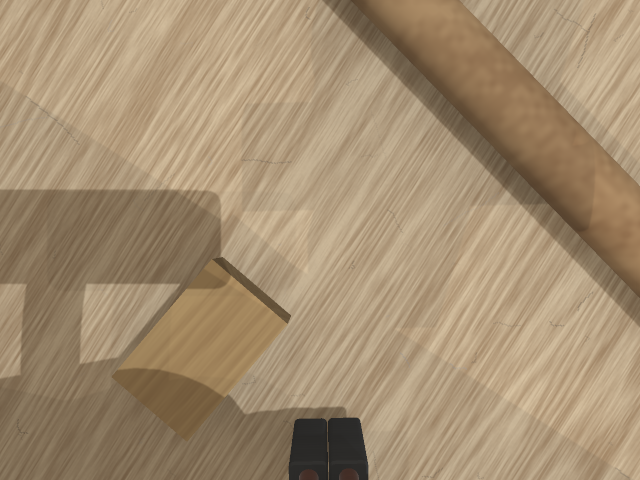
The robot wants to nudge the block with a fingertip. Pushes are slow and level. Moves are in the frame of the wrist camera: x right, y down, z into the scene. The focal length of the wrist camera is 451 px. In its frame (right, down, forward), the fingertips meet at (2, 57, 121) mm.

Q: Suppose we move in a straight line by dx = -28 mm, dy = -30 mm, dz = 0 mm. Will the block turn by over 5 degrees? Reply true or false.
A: true

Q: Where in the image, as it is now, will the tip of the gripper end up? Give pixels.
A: (221, 340)
